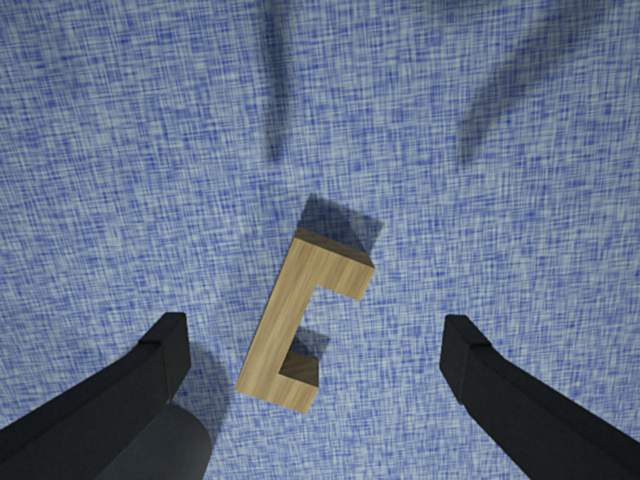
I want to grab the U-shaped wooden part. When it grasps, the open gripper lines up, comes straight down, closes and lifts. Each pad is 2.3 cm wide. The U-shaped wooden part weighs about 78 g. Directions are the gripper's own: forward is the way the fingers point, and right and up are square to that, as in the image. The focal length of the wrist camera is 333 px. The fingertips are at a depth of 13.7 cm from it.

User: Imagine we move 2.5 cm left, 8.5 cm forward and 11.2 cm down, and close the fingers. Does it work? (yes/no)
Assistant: no

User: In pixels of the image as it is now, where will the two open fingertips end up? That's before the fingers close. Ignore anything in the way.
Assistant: (211, 410) and (351, 411)

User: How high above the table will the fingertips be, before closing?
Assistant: 1.9 cm

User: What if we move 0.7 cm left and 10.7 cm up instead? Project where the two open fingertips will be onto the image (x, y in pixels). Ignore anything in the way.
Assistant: (138, 52) and (453, 57)

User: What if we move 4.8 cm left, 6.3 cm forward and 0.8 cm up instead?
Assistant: (146, 268) and (323, 270)

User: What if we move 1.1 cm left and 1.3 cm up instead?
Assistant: (157, 311) and (416, 313)

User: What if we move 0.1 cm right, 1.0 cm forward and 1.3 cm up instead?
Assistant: (199, 300) and (439, 302)
